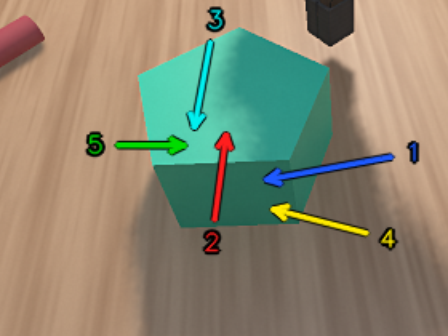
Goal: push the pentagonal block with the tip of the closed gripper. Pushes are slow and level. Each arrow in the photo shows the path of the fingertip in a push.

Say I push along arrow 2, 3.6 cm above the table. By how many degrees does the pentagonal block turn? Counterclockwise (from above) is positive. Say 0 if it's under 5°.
0

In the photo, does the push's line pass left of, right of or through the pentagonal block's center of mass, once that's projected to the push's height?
Through it

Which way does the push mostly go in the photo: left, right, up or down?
up
